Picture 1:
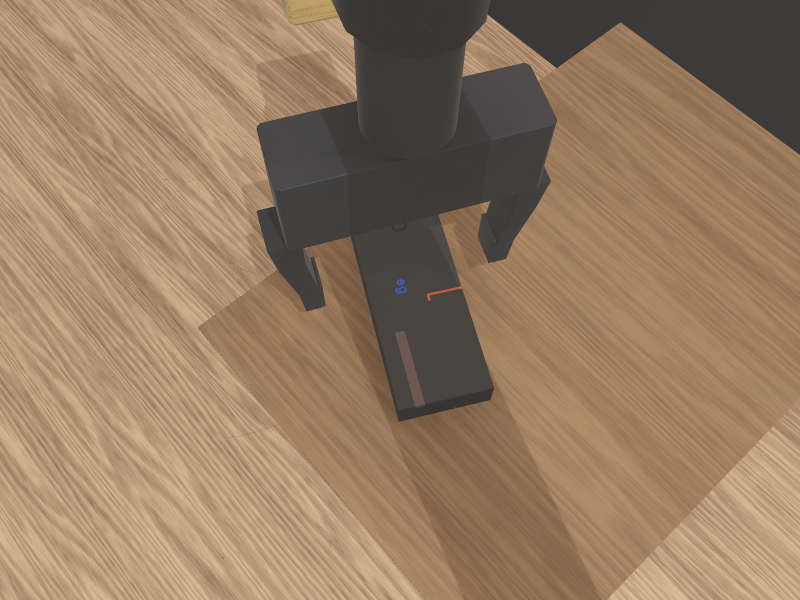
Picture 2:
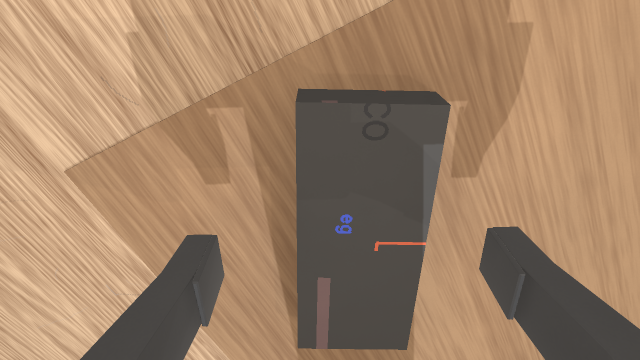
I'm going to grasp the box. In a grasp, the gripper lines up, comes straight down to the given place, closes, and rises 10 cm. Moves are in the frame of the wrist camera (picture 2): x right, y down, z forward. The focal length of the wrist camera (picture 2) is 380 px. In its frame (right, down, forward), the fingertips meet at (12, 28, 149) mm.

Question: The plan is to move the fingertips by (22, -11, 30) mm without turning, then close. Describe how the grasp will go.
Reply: It's held firmly, and lifts cleanly.

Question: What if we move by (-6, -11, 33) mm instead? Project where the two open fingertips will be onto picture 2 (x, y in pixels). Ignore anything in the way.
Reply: (227, 218) and (440, 213)

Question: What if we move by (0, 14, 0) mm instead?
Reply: (221, 290) and (482, 284)

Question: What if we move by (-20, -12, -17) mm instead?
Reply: (150, 231) and (445, 224)

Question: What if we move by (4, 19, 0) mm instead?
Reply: (230, 303) and (491, 297)

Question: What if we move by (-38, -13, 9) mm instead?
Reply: (135, 219) and (381, 213)

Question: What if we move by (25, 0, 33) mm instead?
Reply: (291, 241) and (505, 236)

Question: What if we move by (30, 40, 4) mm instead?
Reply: (299, 351) and (554, 346)
